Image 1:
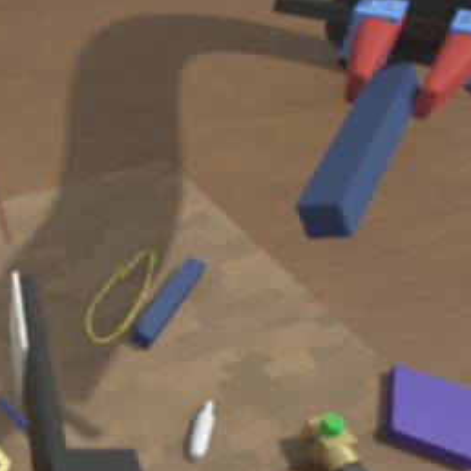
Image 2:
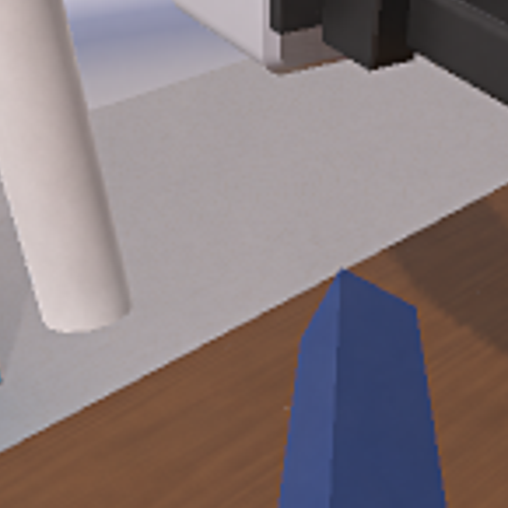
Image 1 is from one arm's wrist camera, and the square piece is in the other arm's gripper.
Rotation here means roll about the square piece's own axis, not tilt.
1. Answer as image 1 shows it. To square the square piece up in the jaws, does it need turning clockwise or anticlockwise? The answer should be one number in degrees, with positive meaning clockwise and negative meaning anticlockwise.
29.3
